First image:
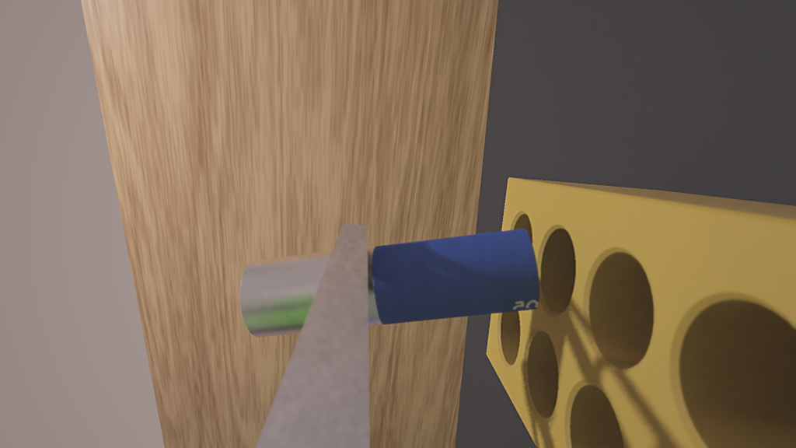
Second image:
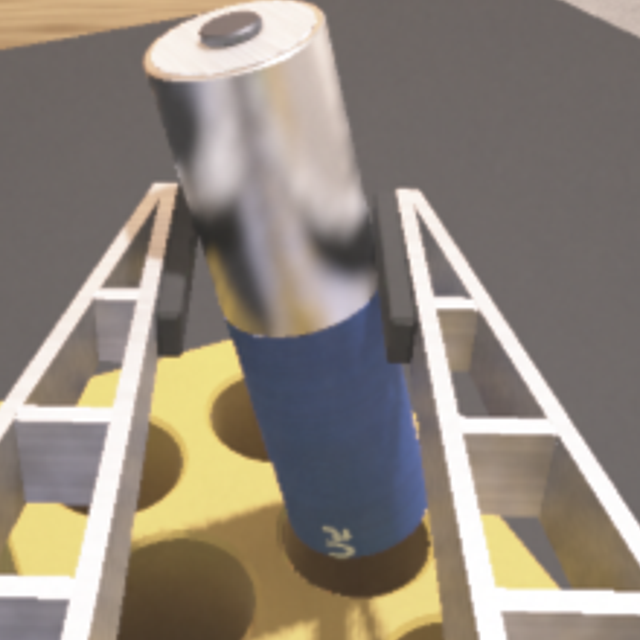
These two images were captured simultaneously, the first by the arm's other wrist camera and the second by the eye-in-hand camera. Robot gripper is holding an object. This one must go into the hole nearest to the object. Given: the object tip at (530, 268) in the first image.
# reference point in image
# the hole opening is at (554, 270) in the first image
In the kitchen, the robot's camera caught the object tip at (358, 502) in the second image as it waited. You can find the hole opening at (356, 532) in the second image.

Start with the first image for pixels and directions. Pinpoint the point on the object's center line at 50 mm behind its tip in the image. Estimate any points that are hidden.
(316, 291)
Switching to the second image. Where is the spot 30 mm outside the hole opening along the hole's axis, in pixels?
(372, 353)
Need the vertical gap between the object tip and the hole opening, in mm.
5.5 mm
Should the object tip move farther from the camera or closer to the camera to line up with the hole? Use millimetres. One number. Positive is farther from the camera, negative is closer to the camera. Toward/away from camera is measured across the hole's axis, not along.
-0.1
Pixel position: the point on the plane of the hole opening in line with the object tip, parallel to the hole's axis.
(355, 531)
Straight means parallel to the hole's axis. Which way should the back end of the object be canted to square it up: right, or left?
It should be canted right.
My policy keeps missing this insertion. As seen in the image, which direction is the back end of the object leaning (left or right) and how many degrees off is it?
Left, 15 degrees
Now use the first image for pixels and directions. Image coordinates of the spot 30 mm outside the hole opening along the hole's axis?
(423, 260)
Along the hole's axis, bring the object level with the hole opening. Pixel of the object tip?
(554, 270)
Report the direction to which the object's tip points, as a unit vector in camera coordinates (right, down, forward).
[0.99, -0.12, -0.10]
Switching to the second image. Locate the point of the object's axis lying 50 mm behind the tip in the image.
(268, 166)
